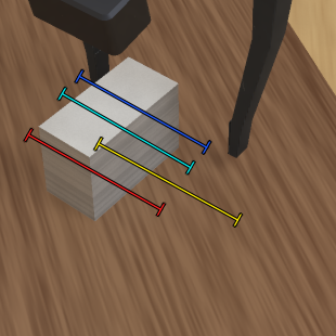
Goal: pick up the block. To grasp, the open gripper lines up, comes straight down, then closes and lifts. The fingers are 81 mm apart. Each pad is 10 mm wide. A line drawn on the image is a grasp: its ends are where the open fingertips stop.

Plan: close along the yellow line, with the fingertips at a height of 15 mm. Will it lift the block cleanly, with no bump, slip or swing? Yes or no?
No
